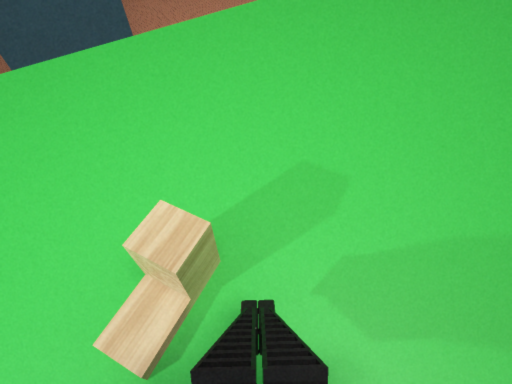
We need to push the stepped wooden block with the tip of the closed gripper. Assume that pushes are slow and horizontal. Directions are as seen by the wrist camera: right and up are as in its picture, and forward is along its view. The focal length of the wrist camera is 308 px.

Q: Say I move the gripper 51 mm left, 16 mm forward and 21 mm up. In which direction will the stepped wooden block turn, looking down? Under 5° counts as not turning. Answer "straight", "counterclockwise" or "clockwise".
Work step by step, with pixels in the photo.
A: The push goes from [258, 312] to [176, 269].
In the photo, it goes mostly left.
The center of mass is at [170, 269]. Projected to the push's height, it's at [167, 264].
The push's line passes through the center of mass.
Pushing left, through the center of mass, slides it with almost no turn.
Answer: straight
